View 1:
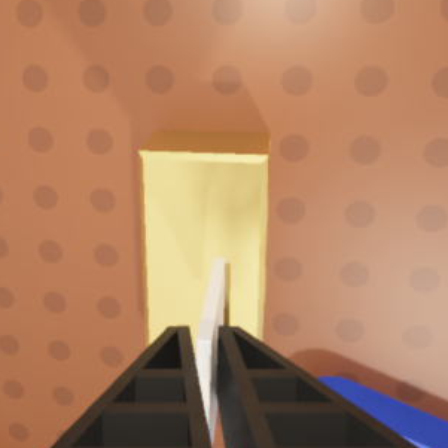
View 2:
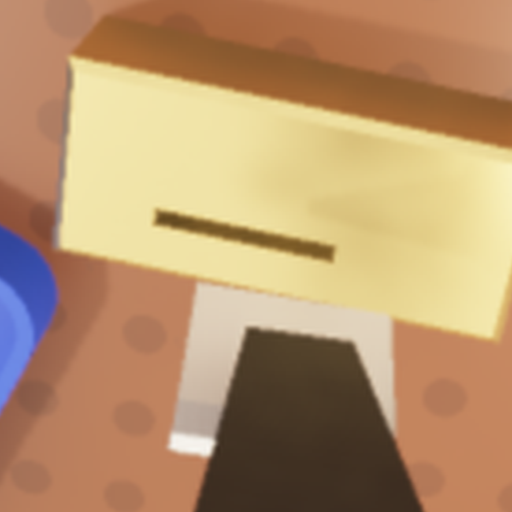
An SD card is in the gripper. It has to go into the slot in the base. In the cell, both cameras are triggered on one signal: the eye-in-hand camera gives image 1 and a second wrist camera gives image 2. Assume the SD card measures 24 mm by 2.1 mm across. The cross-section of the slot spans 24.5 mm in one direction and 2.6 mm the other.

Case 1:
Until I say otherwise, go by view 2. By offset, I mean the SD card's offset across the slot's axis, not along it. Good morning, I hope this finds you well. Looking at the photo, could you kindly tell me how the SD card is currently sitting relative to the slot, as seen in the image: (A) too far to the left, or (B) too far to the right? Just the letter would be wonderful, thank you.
B
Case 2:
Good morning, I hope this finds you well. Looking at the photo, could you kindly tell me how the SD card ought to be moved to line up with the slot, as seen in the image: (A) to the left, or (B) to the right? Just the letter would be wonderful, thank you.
A
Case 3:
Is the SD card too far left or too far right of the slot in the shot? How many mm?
Right, 8.8 mm
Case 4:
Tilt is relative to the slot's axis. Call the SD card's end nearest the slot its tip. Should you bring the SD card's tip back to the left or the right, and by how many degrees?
The right, 6°
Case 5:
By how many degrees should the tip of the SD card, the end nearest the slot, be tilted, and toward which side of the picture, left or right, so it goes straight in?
6° to the right
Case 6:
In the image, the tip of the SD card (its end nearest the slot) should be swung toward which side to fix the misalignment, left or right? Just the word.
right
